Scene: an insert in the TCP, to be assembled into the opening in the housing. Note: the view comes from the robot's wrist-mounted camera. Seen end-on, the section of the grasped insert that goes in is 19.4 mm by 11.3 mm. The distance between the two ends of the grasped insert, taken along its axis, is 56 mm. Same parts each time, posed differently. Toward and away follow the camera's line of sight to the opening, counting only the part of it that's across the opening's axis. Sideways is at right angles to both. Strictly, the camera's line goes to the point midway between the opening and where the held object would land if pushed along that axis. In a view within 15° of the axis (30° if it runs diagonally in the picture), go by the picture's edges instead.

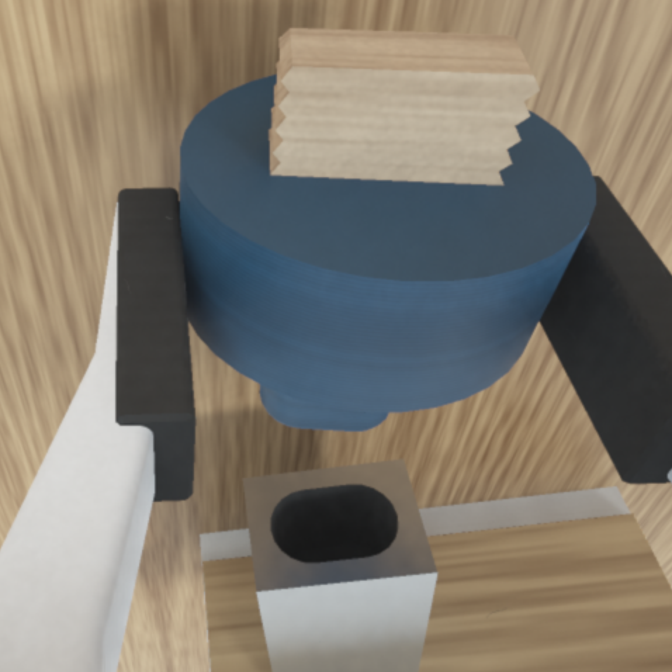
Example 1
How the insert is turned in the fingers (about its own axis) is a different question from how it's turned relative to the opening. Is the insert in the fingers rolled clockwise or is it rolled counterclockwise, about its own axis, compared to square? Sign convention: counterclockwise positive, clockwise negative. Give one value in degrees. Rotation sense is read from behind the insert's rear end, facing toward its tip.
-7
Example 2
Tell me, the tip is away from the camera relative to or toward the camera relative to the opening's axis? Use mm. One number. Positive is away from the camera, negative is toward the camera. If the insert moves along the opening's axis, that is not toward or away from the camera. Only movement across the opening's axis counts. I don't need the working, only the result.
3.9
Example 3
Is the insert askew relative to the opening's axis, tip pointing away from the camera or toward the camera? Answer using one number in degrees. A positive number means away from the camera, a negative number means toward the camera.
-1
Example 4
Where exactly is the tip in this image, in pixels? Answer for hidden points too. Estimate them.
(323, 400)
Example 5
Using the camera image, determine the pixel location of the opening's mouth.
(333, 522)
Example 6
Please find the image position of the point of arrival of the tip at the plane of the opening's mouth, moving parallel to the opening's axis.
(327, 501)
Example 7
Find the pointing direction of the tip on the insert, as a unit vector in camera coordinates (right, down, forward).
[0.01, 0.71, 0.71]

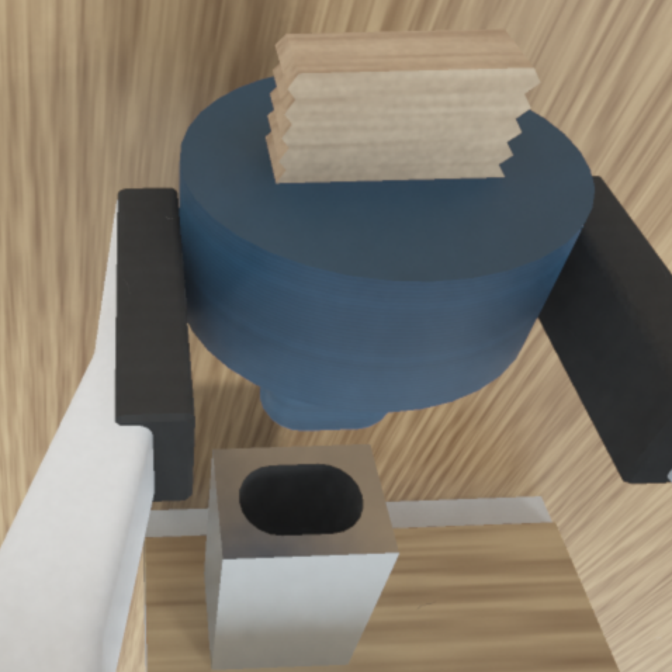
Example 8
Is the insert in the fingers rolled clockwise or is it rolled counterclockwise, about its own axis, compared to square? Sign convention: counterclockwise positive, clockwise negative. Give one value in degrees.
0
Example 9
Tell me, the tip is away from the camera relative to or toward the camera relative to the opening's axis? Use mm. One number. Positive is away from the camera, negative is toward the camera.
0.0
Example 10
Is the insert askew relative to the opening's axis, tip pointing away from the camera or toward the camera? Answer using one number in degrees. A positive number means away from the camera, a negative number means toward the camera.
0
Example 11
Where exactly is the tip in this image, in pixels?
(323, 400)
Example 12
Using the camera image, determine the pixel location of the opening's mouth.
(300, 498)
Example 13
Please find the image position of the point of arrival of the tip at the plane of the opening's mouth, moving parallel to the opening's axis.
(300, 498)
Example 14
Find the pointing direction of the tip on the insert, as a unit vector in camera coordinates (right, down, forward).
[0.01, 0.71, 0.71]

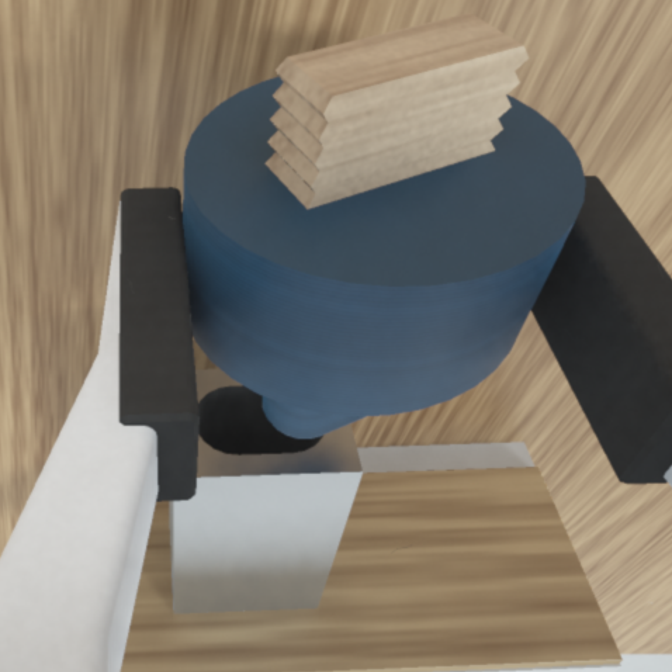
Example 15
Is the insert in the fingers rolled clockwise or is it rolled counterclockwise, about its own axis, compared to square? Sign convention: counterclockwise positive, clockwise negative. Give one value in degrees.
23
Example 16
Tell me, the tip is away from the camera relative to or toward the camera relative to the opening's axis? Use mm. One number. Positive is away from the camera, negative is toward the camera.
-2.8
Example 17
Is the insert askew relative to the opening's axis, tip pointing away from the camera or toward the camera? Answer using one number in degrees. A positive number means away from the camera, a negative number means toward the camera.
0
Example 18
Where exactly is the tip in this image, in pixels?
(322, 399)
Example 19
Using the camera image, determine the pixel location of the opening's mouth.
(260, 418)
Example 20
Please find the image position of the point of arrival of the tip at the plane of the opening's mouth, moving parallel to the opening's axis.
(312, 444)
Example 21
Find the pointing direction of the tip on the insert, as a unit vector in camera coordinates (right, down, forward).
[0.00, 0.70, 0.71]

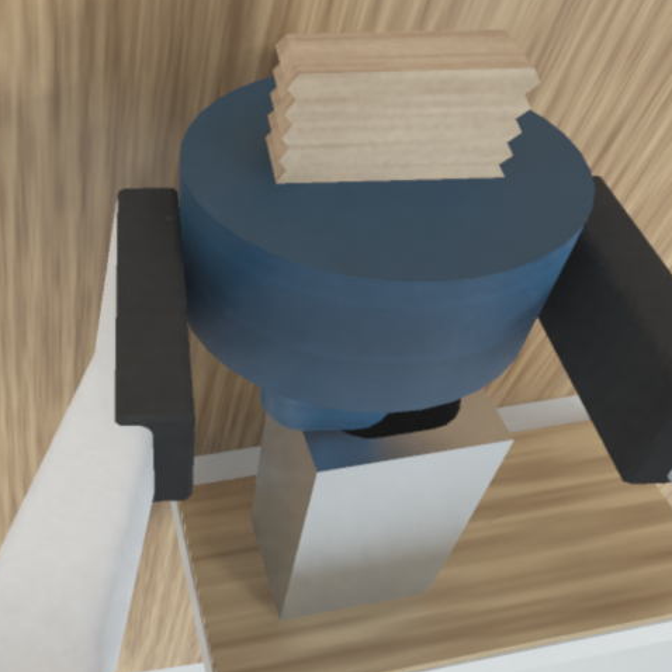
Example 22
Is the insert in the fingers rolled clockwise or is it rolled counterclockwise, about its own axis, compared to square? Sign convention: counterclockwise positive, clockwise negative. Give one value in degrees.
0
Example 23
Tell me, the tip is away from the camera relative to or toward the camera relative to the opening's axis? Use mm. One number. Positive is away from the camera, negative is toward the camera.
-4.9
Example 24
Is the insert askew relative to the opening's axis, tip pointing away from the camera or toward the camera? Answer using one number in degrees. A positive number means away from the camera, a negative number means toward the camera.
0
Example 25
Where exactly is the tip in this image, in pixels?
(323, 400)
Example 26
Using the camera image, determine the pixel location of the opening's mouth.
(388, 395)
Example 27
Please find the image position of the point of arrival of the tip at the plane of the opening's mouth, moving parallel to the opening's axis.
(323, 402)
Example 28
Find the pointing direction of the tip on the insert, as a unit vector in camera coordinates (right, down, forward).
[0.01, 0.70, 0.71]

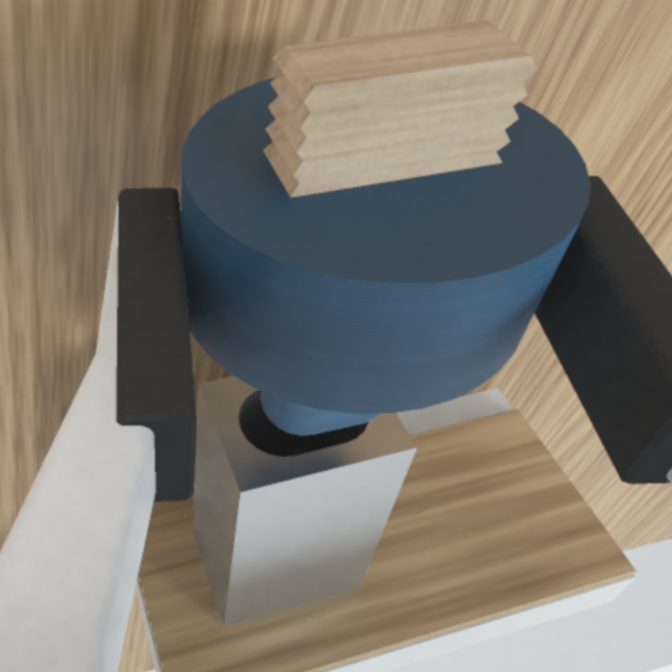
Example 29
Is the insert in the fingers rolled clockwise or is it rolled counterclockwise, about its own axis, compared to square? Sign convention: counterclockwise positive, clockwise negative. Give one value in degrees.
12
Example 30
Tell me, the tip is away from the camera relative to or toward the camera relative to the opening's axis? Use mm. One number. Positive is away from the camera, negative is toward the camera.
-4.4
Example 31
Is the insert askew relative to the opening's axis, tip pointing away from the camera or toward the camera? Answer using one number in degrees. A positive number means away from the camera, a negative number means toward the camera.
0
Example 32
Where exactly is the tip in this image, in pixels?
(323, 399)
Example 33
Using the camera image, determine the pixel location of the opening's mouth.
(303, 414)
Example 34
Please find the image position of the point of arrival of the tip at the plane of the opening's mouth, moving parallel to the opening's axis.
(314, 440)
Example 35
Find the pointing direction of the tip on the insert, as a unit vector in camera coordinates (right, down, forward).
[0.00, 0.70, 0.71]

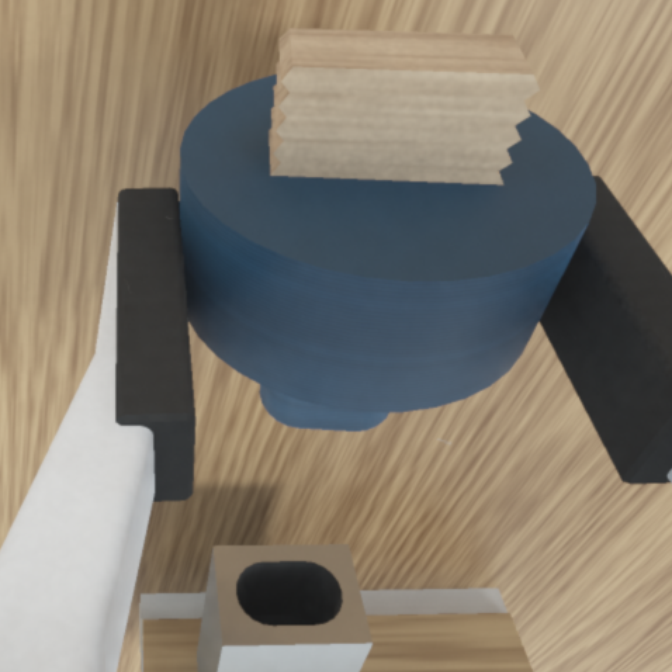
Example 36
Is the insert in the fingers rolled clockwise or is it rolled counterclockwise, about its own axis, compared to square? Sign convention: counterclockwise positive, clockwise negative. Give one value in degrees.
-6
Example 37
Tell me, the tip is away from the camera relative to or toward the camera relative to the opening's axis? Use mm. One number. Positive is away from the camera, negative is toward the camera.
-3.6
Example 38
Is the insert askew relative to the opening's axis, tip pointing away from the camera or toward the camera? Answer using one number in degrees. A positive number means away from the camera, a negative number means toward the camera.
5
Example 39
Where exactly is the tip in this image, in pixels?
(323, 400)
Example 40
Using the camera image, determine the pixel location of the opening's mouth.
(289, 592)
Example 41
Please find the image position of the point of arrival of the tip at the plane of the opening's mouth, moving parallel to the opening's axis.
(270, 602)
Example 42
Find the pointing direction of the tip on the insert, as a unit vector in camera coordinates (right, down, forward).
[0.01, 0.71, 0.71]

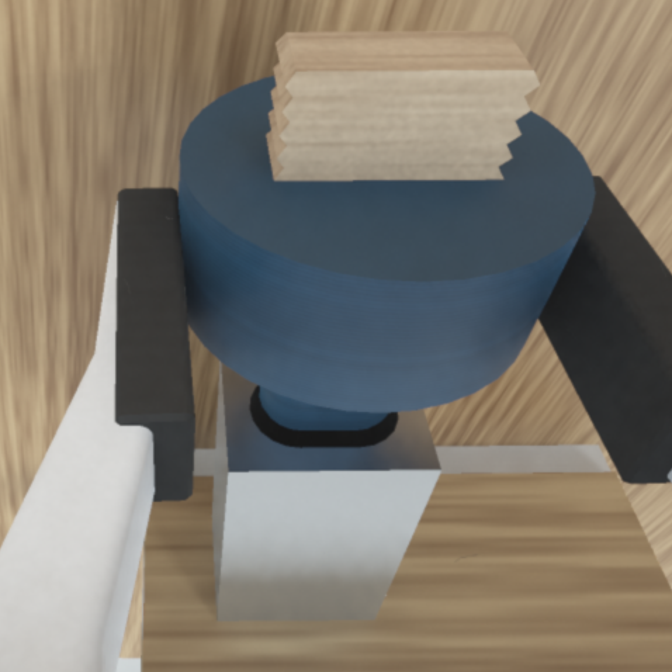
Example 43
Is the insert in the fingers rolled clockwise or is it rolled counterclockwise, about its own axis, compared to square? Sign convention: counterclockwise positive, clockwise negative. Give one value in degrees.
-2
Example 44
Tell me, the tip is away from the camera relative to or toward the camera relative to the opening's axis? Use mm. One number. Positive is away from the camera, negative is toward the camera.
1.3
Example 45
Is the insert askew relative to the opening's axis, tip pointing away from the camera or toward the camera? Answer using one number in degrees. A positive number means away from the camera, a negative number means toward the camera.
0
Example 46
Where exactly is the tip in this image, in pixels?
(323, 400)
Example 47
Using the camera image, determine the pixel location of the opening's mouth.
(323, 408)
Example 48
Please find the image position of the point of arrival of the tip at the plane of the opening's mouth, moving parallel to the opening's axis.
(323, 401)
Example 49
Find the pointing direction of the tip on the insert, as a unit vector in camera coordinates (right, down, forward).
[0.01, 0.71, 0.71]
